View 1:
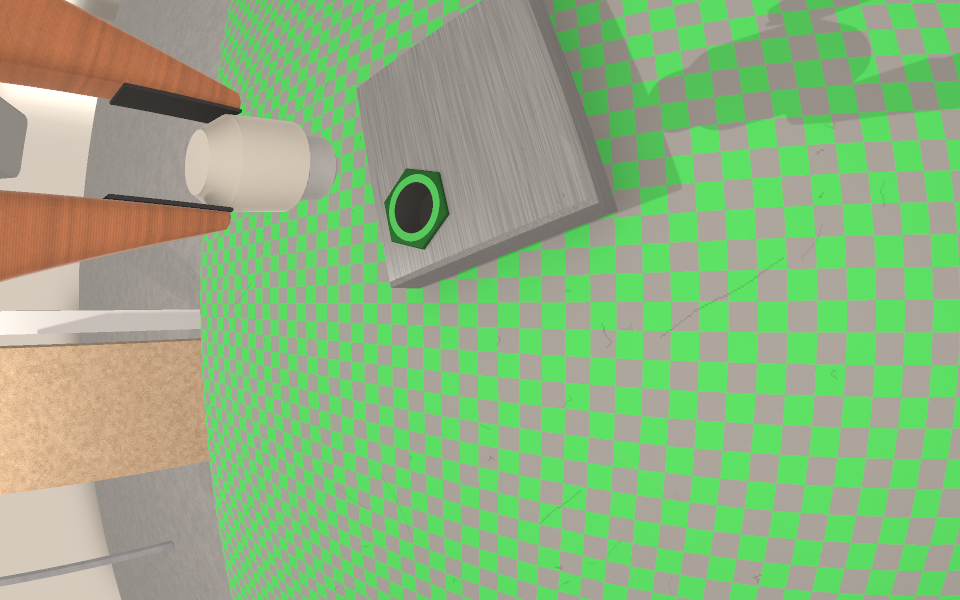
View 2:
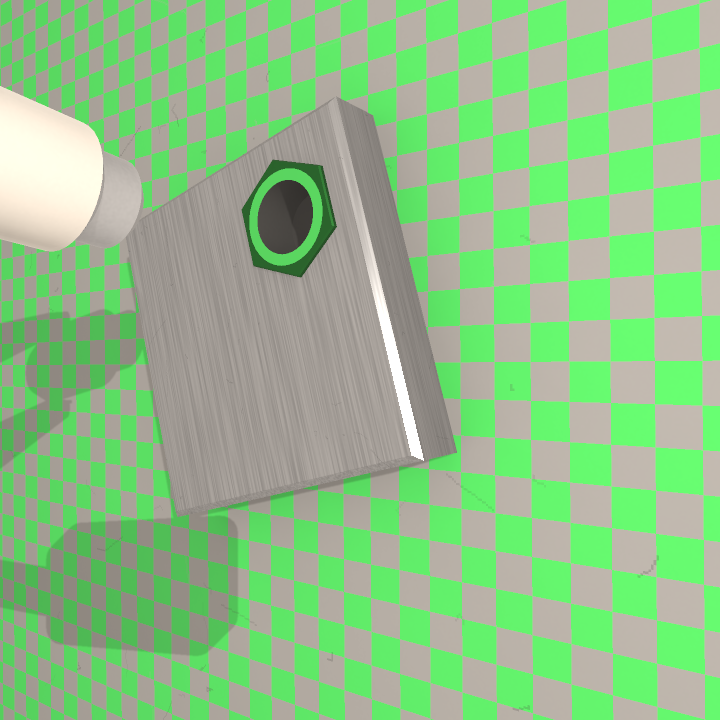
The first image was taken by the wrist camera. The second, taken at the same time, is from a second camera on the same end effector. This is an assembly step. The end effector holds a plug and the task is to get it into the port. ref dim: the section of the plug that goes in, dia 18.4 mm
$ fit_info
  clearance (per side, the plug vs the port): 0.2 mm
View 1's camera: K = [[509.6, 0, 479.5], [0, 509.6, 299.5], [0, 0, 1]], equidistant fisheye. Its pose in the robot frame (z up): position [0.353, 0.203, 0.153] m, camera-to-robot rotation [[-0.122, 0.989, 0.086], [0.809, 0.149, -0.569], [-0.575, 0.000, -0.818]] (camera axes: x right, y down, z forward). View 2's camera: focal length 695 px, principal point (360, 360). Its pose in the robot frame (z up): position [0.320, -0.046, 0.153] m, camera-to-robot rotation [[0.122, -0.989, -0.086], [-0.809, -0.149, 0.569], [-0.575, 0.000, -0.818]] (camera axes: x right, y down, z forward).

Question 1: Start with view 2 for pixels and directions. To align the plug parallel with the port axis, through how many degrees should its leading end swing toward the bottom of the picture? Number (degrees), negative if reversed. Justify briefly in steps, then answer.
Leading end at (123, 207)
20 mm back along its center line: (31, 176)
If it were straight, that would be at (29, 188)
The difference has a component of 12.4 px toward the top of the picture
At about 5.54 px/mm, that's 12.4 / 5.54 = 2.2 mm
Its back end leans asin(2.2 / 20) = 6° that way, so its leading end points toward the bottom of the picture
So: -6
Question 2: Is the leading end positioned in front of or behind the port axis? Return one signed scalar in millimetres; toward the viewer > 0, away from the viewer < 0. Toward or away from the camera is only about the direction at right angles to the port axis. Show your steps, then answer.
View 2: leading end at (123, 207), port at (284, 217)
View 1: leading end at (324, 169), port at (413, 207)
Let g be the gap along the axis, d the offset away from view 2's camera, and s the offset downward in view 2
s ≈ 6.1 mm
In view 2 it looks 32.5 mm out along the axis: 0.68 g + 0.74 d - 0.02 s = 32.5
In view 1 it looks 28.2 mm out along the axis: 0.69 g - 0.72 d - 0.01 s = 28.2
Solving: g = 44.4 mm, d = 3.3 mm
So: -3.3
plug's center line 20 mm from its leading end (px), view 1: (266, 165)
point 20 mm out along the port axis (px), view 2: (227, 202)
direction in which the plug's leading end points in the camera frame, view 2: [0.56, 0.11, 0.82]
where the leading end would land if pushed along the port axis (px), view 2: (270, 238)
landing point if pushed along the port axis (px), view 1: (423, 192)
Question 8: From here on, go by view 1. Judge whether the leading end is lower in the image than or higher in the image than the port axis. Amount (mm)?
6.2 mm higher
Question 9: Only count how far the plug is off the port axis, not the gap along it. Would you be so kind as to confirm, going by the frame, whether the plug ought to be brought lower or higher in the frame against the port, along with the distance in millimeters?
Lower, 6.2 mm
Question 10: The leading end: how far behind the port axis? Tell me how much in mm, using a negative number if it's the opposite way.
-3.3
